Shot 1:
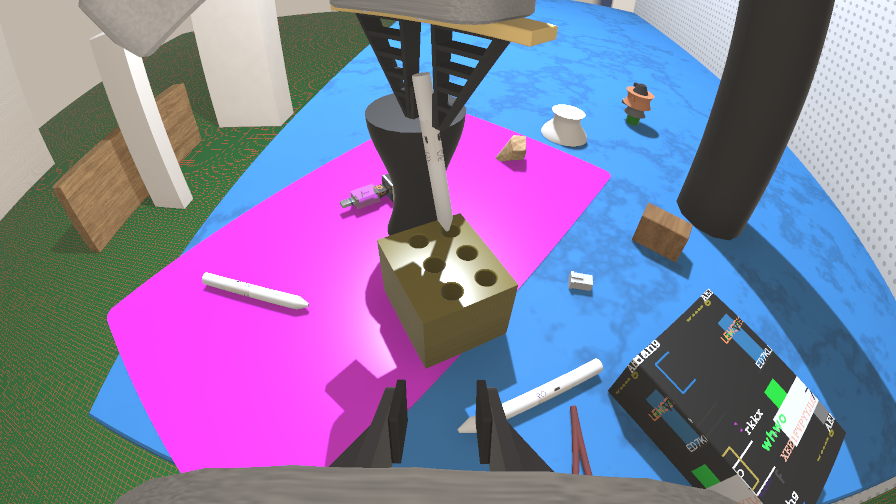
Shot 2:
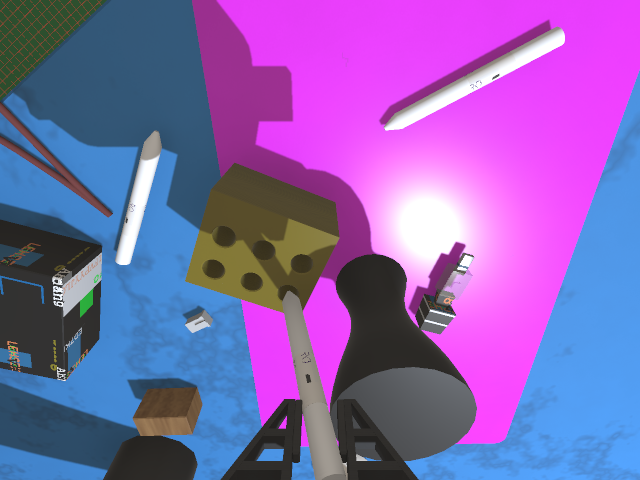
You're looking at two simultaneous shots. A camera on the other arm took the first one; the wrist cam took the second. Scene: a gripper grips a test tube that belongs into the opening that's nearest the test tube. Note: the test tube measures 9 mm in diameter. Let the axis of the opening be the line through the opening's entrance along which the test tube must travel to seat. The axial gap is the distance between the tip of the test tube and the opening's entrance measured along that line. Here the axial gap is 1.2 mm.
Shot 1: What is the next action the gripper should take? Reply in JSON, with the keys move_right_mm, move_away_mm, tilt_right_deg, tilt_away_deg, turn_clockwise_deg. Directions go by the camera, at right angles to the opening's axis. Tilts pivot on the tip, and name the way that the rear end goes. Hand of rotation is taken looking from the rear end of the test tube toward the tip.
{"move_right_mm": 1.9, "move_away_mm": 1.3, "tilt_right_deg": 9, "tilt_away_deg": -9, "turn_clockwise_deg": 0}
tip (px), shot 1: [447, 230]
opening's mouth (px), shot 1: [450, 230]
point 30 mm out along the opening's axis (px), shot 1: [451, 189]
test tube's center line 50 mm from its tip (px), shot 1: [434, 151]
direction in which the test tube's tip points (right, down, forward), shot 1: [0.14, 0.79, 0.59]
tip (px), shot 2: [288, 292]
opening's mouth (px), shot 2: [287, 294]
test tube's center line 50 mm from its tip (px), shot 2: [305, 368]
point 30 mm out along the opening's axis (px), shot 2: [282, 334]
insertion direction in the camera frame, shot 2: [0.00, -0.45, 0.89]
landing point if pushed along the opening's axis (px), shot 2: [289, 291]
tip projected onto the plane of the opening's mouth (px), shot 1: [447, 231]
